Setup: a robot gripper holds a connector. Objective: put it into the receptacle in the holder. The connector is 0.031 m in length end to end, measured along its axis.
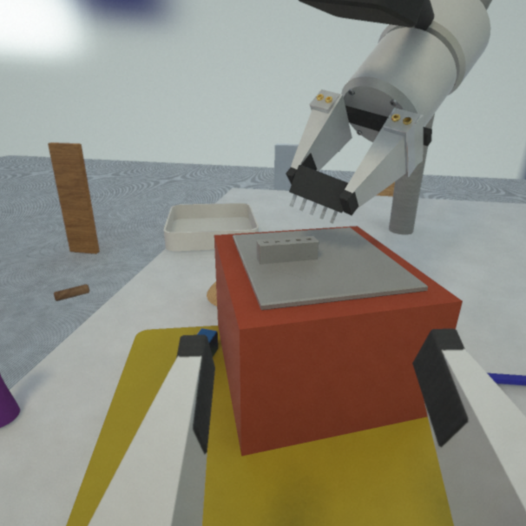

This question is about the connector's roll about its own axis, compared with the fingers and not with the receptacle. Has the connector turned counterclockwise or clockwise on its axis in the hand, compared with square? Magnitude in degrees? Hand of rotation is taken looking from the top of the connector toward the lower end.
counterclockwise, 23°
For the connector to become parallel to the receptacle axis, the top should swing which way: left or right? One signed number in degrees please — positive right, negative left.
-18
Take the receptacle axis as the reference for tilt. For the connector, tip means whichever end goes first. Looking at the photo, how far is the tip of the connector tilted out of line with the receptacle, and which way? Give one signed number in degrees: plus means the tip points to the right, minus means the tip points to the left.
-18°
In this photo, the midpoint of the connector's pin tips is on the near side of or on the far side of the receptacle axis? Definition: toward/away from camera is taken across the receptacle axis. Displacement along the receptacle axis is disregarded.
far side
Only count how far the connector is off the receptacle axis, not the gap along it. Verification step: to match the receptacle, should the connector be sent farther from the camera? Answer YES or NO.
NO
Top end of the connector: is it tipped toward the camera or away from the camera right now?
away
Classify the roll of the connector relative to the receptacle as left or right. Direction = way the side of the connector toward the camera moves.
left
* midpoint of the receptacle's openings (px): [287, 240]
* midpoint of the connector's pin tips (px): [311, 214]
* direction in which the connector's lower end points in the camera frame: [-0.33, 0.90, 0.27]
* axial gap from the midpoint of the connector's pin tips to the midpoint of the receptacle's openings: 17 mm
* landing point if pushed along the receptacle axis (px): [309, 236]
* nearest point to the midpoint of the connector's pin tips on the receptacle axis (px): [288, 217]
